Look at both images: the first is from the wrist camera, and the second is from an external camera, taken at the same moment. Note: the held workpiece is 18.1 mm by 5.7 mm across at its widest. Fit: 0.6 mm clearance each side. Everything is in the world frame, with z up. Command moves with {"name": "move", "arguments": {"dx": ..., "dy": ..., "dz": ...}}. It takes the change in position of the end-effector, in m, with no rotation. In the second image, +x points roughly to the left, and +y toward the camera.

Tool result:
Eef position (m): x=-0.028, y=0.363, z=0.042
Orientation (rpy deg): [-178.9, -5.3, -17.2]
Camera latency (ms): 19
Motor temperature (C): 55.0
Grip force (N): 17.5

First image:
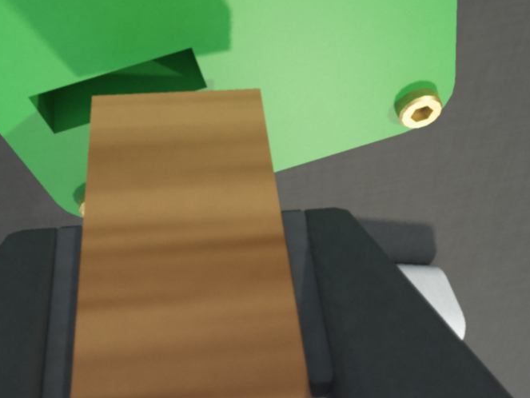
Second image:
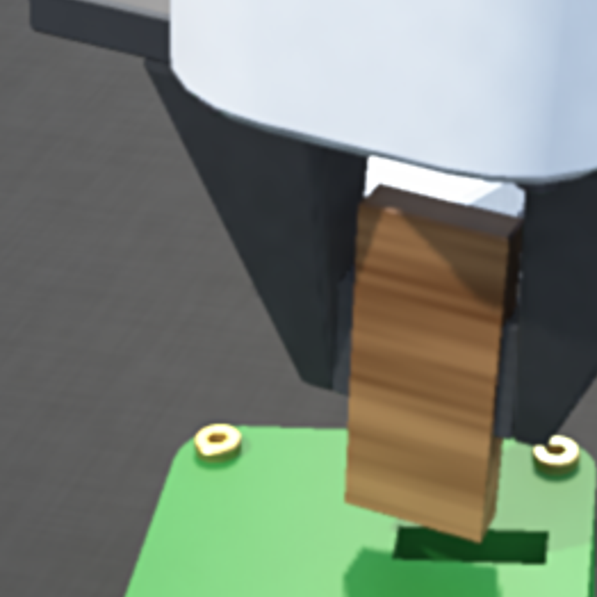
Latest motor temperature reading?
55.0 C
